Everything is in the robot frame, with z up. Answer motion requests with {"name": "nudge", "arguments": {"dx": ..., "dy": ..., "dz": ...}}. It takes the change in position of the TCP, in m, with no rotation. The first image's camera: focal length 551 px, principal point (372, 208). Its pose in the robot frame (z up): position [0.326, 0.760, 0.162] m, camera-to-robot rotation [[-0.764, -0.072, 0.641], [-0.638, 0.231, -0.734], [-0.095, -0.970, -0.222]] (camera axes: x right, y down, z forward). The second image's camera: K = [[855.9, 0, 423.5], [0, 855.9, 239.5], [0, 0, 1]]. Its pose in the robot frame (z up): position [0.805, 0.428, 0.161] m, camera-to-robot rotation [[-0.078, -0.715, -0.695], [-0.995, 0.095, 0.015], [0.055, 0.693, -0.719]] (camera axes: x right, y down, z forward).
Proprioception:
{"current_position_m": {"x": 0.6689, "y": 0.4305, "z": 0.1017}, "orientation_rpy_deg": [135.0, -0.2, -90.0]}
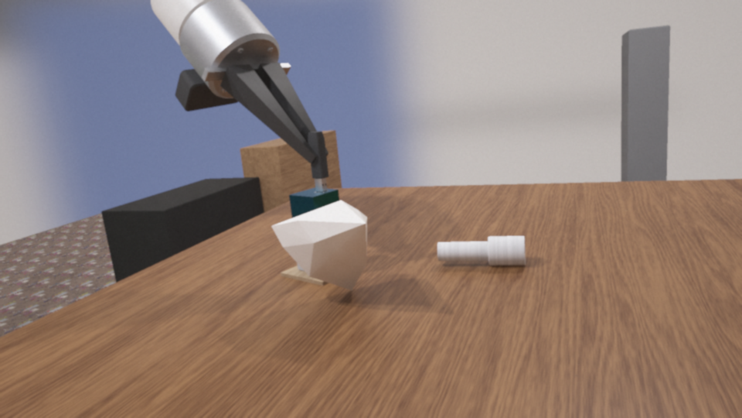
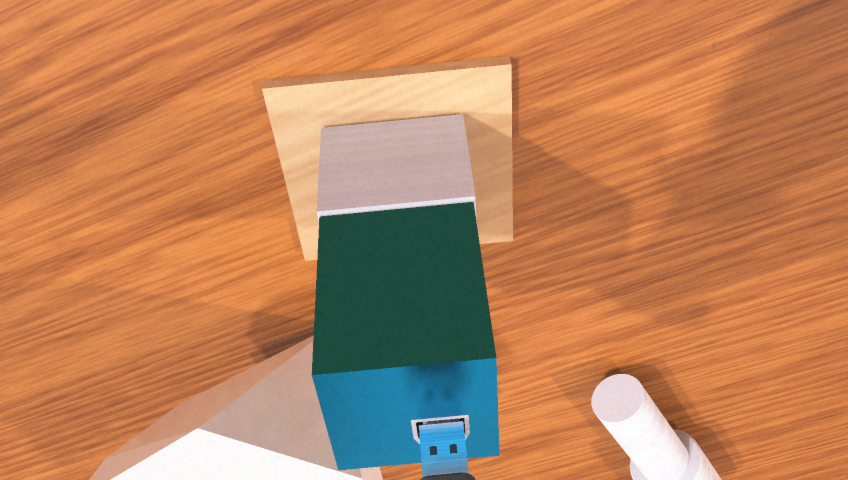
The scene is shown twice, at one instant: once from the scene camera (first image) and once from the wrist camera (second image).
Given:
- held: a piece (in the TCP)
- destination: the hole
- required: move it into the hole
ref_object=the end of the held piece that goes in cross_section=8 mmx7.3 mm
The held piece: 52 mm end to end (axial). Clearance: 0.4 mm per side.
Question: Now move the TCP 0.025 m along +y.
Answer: {"name": "nudge", "arguments": {"dx": 0.0000, "dy": 0.0250, "dz": 0.0000}}
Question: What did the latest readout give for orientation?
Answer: [135.0, -0.2, -90.0]
